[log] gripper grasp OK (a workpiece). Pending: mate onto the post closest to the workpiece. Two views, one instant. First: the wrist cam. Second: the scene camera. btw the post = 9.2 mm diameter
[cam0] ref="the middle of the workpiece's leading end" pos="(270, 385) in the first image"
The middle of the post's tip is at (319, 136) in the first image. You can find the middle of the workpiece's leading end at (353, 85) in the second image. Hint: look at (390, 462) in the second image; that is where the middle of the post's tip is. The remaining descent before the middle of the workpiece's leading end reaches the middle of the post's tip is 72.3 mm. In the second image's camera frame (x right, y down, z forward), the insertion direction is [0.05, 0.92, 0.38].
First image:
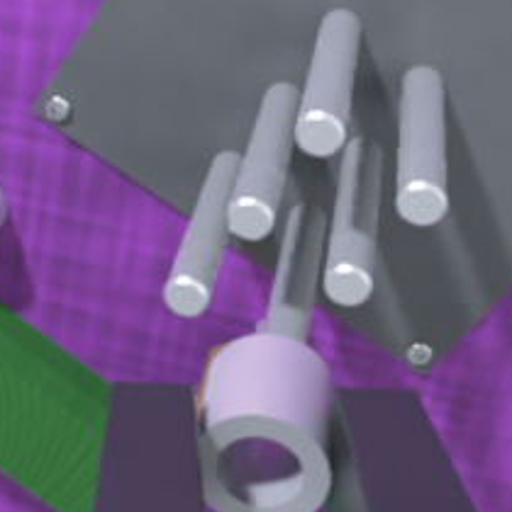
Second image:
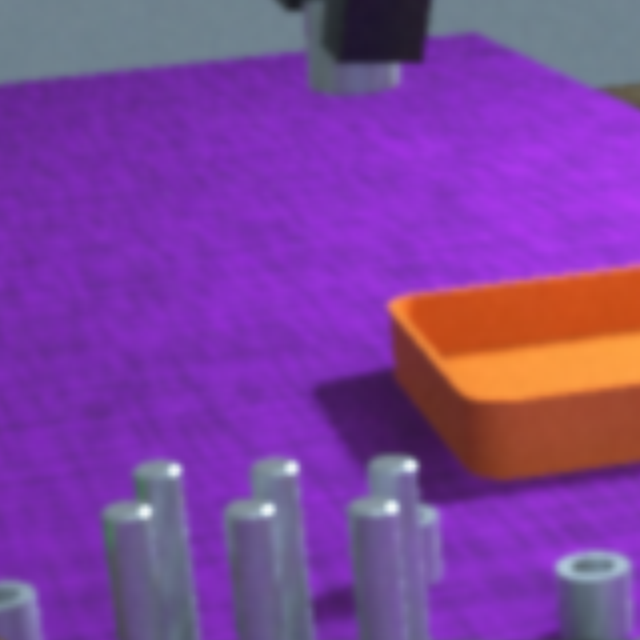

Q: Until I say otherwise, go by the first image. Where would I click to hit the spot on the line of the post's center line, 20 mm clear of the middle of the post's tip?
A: (309, 187)
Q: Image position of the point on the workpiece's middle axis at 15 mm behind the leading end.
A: (260, 467)
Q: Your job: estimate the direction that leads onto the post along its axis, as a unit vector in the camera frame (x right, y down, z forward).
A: [0.21, -0.36, 0.91]
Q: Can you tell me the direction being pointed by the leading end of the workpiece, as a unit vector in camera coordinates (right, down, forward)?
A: [0.16, -0.36, 0.92]
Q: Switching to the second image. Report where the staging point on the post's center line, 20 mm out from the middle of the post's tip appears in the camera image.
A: (382, 362)
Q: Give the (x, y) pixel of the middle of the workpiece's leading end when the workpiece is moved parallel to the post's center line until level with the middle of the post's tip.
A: (386, 463)
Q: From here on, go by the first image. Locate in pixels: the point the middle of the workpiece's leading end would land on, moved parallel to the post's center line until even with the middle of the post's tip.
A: (319, 141)
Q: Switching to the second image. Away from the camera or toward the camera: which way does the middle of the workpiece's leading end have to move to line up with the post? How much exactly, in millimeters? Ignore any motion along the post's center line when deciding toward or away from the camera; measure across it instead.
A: away, 0.4 mm
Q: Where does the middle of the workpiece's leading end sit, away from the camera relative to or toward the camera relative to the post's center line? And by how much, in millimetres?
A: toward, 0.4 mm
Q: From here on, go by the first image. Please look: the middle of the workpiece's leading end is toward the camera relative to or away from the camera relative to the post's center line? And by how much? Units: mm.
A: away, 1.0 mm
